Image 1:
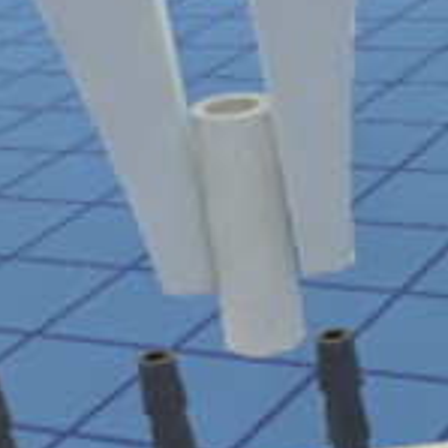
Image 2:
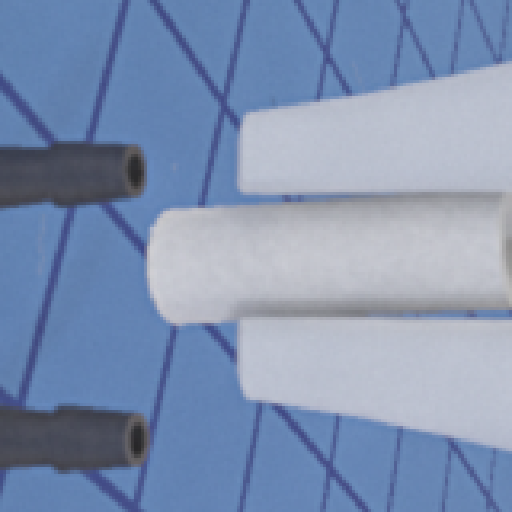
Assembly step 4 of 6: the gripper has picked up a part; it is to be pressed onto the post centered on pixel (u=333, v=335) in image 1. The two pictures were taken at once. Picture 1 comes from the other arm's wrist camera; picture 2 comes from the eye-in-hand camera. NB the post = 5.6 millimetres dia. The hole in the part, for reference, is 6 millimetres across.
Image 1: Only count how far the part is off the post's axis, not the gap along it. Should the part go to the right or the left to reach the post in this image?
The right

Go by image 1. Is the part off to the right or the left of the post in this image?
The left

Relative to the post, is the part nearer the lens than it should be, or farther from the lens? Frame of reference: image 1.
Nearer

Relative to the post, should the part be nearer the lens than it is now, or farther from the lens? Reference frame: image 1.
Farther

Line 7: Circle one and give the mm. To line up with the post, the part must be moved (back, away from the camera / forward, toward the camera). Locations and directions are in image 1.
Back, away from the camera, 2.0 mm

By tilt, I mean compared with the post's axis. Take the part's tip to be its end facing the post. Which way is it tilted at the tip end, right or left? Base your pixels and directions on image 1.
left

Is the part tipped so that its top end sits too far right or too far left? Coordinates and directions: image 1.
right

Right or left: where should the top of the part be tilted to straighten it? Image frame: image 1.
left
